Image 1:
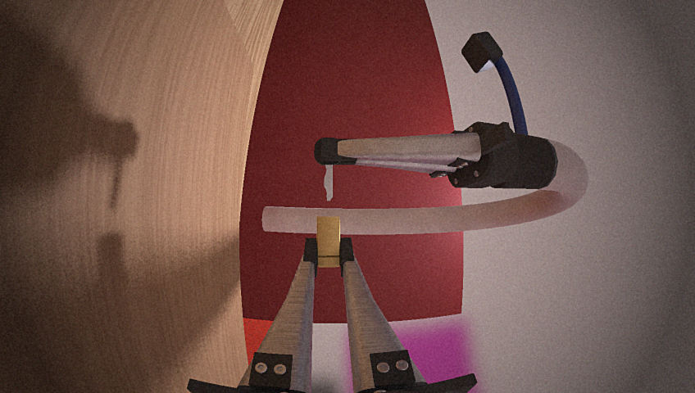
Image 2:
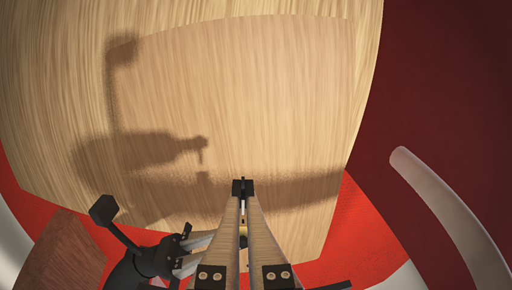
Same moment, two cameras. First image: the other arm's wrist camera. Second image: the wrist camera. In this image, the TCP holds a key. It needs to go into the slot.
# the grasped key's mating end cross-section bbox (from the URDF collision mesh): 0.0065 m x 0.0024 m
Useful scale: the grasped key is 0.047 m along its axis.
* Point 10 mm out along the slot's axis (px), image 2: (243, 215)
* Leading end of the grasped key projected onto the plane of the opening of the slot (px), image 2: (243, 221)
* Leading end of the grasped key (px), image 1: (328, 200)
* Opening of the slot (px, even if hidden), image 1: (328, 216)
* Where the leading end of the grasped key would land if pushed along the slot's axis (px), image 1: (328, 216)
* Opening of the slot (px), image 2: (243, 221)
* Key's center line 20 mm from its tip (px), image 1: (328, 173)
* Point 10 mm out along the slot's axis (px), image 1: (328, 202)
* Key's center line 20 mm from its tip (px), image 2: (242, 201)
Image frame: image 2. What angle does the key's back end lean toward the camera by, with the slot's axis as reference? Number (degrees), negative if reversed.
0.0
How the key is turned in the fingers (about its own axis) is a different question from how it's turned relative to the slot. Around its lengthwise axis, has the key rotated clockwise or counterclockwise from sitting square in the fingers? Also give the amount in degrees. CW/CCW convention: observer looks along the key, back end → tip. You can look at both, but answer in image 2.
Can't tell exactly from this view: somewhere between 34.0° clockwise and 7.0° counterclockwise. I'd look again from closer, or from another side.
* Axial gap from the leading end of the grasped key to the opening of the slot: 11.6 mm
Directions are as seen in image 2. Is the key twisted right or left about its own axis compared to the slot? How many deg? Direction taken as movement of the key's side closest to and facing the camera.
Hard to tell from this view: somewhere between 9.0° left and 32.0° right. I'd look again from closer, or from another side.
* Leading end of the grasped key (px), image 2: (243, 214)
